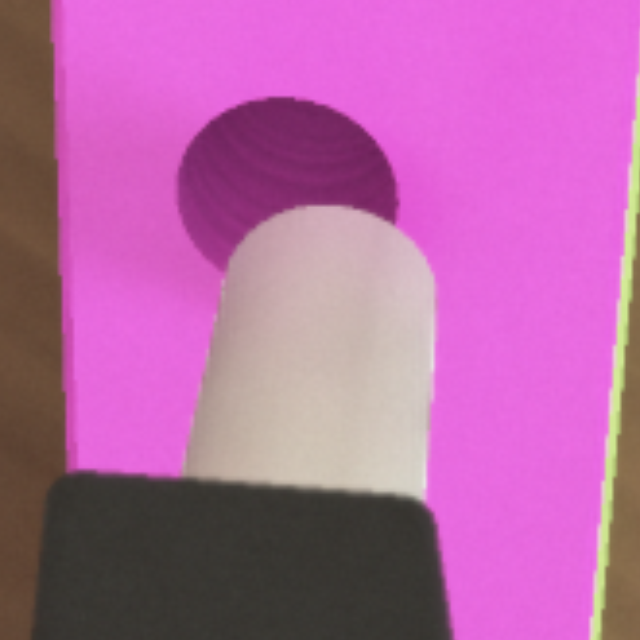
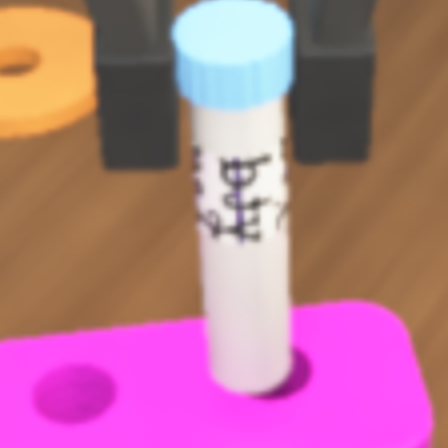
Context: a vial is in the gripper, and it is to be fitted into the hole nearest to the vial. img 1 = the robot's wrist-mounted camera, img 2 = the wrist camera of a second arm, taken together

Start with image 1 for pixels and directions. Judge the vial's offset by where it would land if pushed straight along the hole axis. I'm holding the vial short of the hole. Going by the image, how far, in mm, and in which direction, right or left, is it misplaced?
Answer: 3.6 mm, right
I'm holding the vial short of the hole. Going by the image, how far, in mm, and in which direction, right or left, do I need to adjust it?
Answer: 3.6 mm, left
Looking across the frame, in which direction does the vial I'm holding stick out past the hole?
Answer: To the right.
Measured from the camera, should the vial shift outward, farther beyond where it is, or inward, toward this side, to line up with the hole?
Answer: Inward
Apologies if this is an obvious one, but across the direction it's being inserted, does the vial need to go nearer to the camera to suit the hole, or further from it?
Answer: nearer
